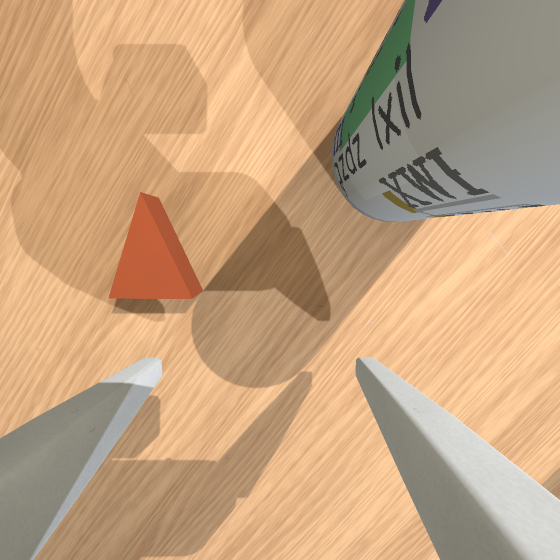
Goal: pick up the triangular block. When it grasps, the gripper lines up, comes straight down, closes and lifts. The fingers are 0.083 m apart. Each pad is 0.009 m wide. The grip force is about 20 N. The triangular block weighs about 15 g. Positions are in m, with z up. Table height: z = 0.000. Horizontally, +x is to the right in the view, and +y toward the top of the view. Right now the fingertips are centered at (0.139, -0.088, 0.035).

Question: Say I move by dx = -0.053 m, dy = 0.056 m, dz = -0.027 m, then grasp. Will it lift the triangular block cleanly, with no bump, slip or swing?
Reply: Yes.
